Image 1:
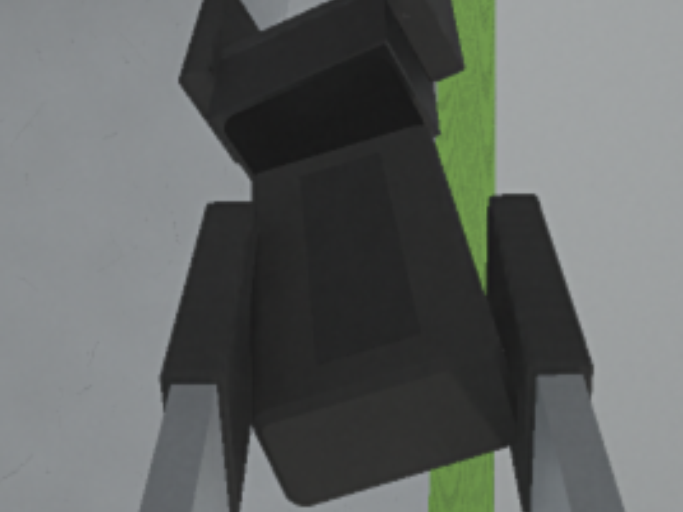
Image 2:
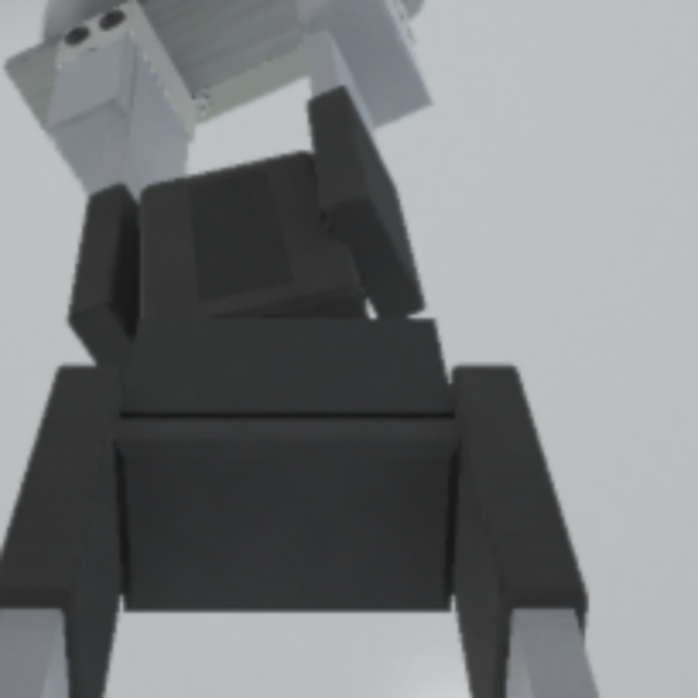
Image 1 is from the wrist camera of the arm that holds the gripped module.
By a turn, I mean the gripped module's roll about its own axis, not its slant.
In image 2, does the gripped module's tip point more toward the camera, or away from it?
Toward
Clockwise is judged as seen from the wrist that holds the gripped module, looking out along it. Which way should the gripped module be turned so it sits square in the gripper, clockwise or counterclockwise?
Clockwise
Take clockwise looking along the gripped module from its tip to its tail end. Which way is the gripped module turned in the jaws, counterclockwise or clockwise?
Clockwise
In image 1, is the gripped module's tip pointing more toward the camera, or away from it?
Away
